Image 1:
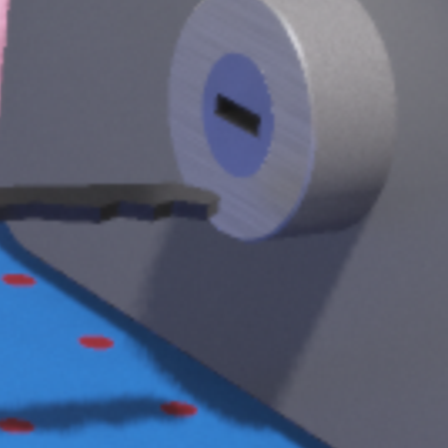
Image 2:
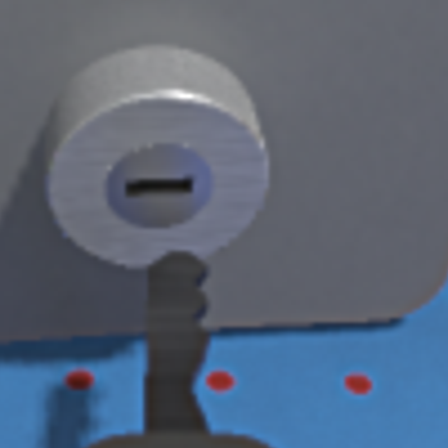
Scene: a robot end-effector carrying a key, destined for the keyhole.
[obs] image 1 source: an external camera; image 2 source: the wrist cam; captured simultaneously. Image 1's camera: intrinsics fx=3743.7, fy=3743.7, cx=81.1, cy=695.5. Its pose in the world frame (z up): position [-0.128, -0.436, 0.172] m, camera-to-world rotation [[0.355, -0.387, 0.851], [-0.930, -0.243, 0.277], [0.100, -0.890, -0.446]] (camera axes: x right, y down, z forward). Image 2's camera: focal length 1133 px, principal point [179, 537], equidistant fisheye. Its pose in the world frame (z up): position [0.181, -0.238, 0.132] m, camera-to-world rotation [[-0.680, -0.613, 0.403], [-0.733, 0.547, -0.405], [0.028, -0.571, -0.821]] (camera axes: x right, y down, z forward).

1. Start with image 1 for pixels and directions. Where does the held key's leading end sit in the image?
[214, 201]
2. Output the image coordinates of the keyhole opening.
[237, 115]
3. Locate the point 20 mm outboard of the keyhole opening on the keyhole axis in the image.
[91, 130]
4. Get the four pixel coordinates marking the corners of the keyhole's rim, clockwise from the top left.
[217, 92], [261, 116], [258, 138], [214, 114]
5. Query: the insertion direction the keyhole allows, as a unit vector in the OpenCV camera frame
[0.84, -0.17, 0.52]
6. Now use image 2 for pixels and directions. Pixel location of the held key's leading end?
[179, 256]
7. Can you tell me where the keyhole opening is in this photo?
[159, 186]
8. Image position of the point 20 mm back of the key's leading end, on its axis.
[179, 360]
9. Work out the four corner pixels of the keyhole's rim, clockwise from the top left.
[124, 180], [193, 177], [193, 193], [125, 196]
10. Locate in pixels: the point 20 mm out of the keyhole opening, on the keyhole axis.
[175, 289]
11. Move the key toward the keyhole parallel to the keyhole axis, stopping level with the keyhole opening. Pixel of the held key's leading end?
[176, 239]
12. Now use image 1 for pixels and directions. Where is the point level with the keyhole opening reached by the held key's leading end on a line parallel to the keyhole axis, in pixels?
[240, 198]
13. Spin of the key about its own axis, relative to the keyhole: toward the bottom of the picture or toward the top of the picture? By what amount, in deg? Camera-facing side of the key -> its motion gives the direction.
1° up
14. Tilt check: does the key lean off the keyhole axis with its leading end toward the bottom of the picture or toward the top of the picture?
down
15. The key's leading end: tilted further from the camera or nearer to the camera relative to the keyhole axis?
nearer
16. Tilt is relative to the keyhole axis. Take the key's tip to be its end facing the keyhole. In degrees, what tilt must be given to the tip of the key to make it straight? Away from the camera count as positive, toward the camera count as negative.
+5°
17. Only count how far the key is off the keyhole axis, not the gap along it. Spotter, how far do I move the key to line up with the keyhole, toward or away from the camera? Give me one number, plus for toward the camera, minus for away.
+1 mm
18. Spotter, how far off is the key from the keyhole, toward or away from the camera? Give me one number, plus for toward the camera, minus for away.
-1 mm
